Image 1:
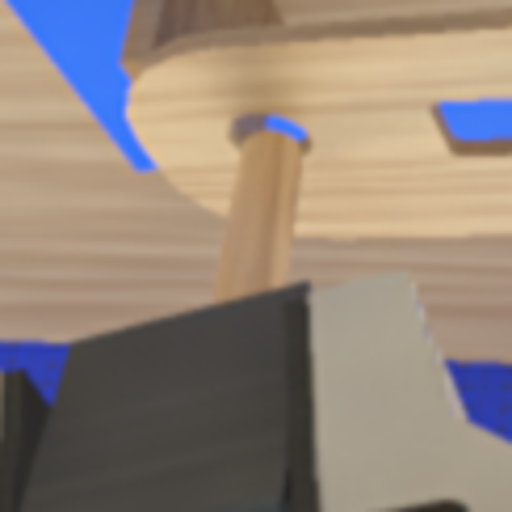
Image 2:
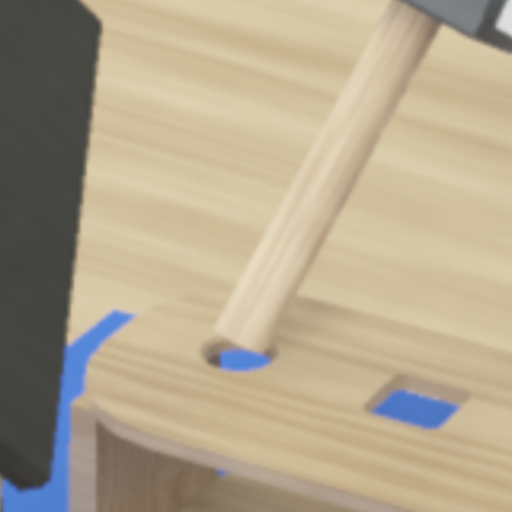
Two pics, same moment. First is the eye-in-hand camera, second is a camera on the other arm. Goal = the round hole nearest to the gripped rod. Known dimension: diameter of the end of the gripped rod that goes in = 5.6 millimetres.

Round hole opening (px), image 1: (268, 138)
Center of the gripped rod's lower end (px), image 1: (271, 159)
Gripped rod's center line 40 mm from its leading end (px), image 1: (226, 429)
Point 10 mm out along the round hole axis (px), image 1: (248, 240)
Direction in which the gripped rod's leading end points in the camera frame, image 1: [0.10, -0.64, 0.77]
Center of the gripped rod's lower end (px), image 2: (239, 340)
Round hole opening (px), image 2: (238, 351)
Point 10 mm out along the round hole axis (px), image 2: (241, 262)
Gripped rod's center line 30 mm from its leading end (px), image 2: (383, 73)
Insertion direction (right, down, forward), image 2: [-0.07, 0.93, 0.36]
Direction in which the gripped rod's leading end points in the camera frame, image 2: [-0.47, 0.88, -0.03]
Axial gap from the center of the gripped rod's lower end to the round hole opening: 1.7 mm
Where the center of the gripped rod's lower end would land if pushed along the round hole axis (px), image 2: (238, 355)
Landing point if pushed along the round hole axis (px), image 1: (274, 142)
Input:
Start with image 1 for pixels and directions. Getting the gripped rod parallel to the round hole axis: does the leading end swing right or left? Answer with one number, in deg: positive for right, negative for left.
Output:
+1
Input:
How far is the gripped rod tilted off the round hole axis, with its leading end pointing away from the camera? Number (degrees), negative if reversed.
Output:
+33
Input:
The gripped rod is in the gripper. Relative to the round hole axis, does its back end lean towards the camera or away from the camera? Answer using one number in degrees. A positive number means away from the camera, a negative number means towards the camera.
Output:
-33
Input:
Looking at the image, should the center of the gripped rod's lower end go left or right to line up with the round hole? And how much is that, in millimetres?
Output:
Left, 0.6 mm
